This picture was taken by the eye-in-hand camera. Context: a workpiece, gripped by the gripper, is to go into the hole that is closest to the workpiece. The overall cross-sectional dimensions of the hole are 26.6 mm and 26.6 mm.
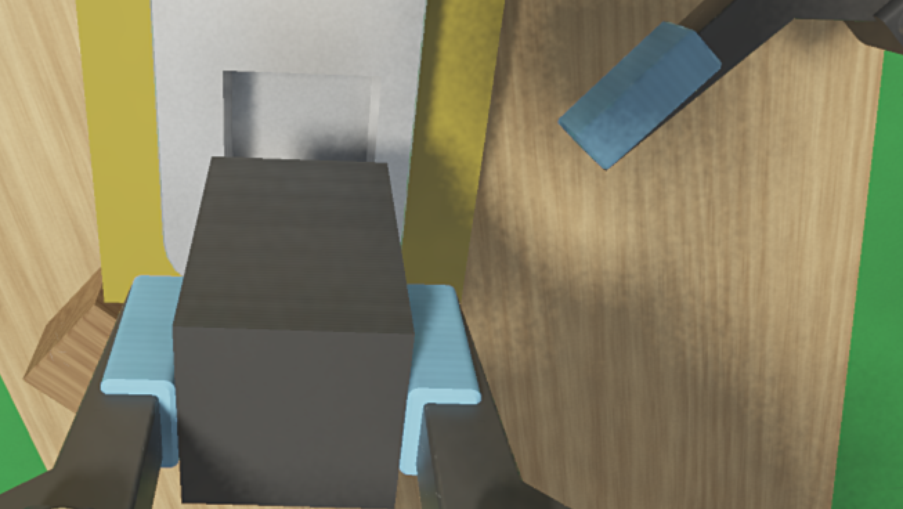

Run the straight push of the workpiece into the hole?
Yes. It's lined up and straight, so push it straight in.
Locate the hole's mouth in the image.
(299, 147)
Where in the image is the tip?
(297, 236)
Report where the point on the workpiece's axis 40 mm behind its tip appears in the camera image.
(291, 412)
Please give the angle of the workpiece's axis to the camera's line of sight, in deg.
29°
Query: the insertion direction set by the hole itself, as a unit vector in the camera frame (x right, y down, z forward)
[-0.01, -0.53, 0.85]
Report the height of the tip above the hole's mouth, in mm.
33 mm
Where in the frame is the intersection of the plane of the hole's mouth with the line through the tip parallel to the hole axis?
(299, 147)
